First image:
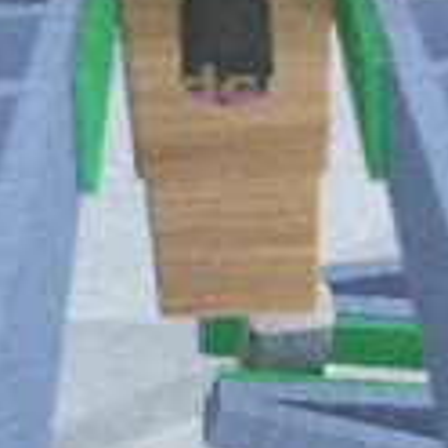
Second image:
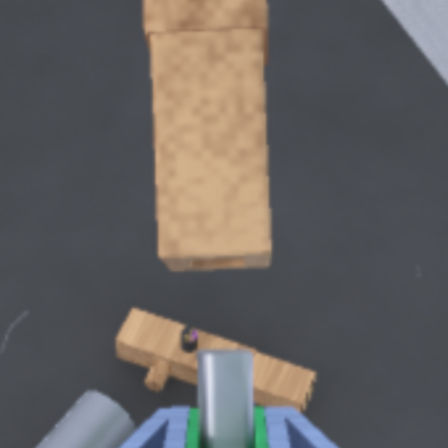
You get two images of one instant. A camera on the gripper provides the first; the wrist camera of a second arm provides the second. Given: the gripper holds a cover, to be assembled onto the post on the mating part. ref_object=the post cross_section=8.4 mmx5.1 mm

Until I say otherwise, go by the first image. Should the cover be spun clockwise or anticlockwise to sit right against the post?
anticlockwise

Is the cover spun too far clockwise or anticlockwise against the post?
clockwise

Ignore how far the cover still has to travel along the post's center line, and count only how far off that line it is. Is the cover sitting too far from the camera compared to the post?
No

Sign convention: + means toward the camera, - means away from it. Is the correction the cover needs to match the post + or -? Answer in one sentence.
The correction is -.

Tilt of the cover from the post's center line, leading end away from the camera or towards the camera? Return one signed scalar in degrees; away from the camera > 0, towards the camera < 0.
2

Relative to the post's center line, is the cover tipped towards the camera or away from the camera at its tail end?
towards
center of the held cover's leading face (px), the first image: (236, 261)
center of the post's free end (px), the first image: (290, 306)
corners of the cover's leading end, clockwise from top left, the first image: (157, 211), (310, 204), (319, 313), (158, 320)
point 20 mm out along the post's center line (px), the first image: (309, 189)
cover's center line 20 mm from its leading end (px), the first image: (230, 137)
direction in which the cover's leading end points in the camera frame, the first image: [0.04, 0.72, 0.69]
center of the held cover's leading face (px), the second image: (217, 263)
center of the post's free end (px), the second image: (223, 351)
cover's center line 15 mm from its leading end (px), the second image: (211, 124)
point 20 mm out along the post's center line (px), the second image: (218, 155)
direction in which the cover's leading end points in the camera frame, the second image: [0.04, 1.00, -0.06]
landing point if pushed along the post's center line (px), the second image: (219, 348)
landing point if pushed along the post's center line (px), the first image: (230, 312)
